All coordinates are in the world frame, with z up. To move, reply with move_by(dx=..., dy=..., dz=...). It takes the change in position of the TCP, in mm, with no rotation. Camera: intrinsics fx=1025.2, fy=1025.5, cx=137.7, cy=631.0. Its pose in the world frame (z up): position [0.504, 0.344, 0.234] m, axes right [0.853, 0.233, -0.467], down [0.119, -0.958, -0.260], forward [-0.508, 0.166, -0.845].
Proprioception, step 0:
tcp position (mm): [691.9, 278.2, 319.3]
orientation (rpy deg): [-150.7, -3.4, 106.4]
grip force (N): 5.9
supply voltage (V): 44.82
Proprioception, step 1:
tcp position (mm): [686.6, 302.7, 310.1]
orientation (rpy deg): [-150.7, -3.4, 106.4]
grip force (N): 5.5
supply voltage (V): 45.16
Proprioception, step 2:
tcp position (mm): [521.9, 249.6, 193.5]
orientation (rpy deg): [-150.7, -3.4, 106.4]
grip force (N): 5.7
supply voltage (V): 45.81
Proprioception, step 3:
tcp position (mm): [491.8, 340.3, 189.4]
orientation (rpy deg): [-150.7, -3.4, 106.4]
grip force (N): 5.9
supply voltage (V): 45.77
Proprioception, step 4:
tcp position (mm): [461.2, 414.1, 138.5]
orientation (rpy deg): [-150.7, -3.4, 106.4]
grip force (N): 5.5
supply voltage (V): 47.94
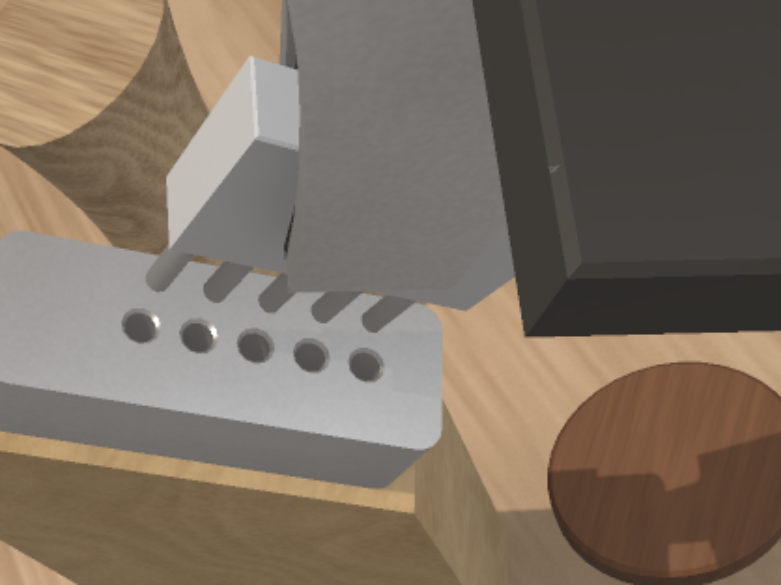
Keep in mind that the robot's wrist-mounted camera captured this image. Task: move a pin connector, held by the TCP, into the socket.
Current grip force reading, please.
5.5 N

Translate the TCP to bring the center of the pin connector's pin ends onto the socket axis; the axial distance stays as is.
move_by(dx=0.7, dy=-2.4, dz=-0.2)
